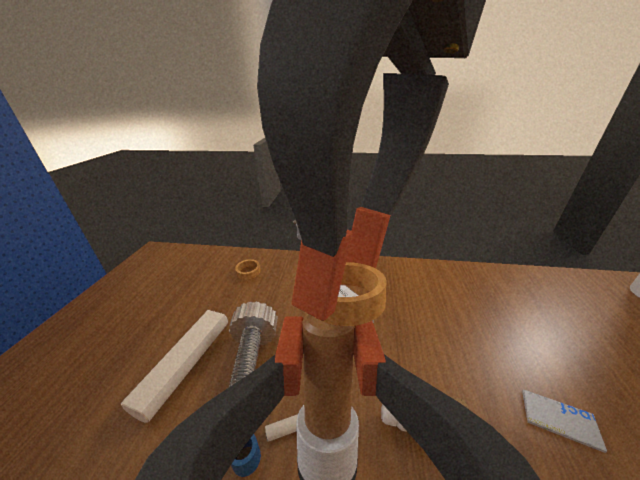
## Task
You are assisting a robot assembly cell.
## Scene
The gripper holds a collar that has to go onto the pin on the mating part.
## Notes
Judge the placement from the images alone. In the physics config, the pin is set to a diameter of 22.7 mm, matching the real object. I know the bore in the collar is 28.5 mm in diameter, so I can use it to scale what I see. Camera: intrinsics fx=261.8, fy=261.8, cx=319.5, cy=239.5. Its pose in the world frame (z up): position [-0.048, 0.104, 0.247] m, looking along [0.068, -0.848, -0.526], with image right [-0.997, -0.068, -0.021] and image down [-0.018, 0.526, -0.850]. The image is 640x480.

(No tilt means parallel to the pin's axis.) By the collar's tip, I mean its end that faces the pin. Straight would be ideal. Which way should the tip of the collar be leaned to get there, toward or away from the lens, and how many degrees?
Toward the lens, 5°

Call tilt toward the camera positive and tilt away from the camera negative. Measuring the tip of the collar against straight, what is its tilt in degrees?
-5°

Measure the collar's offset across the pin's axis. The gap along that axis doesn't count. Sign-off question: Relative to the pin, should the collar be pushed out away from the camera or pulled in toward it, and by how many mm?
In toward the camera, 4 mm

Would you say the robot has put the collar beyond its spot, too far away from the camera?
Yes

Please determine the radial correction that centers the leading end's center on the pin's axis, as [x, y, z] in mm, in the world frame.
[7.4, 4.2, 1.3]

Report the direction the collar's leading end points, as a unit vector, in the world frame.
[-0.05, 0.21, -0.98]

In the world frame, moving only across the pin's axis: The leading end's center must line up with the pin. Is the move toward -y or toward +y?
+y

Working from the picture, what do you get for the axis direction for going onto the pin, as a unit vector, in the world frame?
[0.00, 0.30, -0.95]
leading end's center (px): (345, 301)
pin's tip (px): (328, 317)
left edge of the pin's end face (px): (307, 316)
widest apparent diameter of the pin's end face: 43 px
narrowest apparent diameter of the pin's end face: 23 px
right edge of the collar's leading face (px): (385, 300)
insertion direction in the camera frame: [0.00, 0.97, 0.25]
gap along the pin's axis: 6 mm
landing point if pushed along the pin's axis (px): (345, 312)
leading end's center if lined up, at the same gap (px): (328, 305)
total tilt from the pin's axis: 6°
